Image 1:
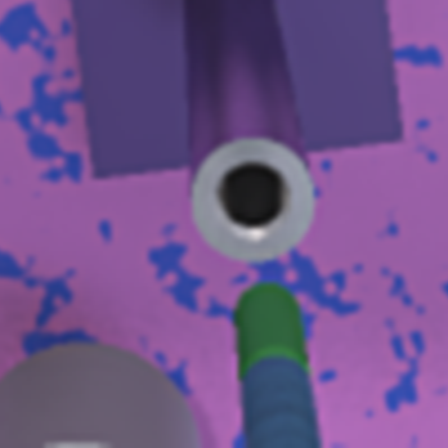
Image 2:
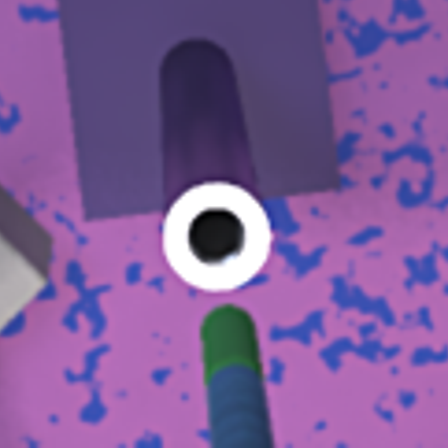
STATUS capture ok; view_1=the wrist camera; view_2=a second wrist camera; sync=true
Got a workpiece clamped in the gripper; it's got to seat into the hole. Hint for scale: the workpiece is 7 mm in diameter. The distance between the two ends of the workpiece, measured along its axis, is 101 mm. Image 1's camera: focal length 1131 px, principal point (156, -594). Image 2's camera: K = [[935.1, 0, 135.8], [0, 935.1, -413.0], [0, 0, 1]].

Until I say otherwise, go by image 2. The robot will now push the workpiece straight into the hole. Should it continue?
Yes. It's lined up and straight, so push it straight in.

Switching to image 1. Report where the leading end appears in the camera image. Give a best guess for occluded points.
(266, 308)

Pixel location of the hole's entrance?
(253, 200)

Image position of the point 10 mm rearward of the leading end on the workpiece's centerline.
(276, 392)

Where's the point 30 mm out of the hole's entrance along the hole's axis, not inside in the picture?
(281, 430)

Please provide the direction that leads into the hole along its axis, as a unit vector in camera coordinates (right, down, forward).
[0.00, 0.00, 1.00]

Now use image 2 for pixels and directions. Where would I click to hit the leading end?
(227, 325)

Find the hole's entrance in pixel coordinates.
(216, 236)

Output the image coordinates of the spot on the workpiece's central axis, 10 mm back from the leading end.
(236, 394)

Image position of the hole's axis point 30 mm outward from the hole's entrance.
(240, 425)

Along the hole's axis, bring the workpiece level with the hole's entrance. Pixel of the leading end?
(216, 237)

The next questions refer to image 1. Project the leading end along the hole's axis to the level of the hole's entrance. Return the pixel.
(253, 199)
